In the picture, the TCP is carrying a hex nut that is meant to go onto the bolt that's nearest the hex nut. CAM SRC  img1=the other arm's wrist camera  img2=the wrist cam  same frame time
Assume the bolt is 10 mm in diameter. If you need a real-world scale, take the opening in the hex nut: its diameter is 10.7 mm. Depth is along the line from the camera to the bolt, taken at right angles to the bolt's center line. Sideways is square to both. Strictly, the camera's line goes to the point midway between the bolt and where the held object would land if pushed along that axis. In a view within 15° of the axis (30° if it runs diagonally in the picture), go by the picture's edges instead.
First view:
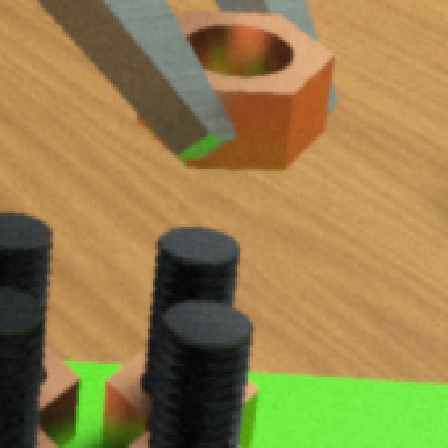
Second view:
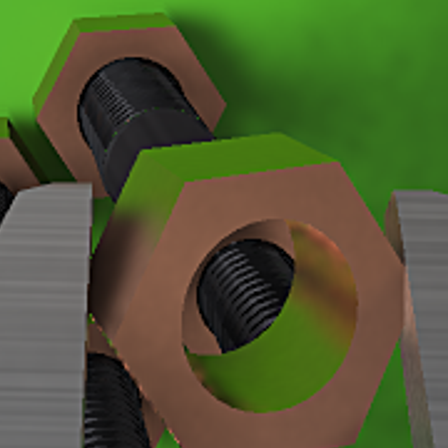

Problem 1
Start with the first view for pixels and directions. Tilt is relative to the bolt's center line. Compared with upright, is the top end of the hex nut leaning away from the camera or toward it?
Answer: toward
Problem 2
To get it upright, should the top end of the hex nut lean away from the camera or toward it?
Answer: away
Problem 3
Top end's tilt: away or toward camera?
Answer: toward
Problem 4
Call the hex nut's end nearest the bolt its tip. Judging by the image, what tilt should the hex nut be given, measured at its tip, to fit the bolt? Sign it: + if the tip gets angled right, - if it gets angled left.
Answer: -2°
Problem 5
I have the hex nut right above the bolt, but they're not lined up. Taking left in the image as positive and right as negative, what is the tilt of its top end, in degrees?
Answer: 2°
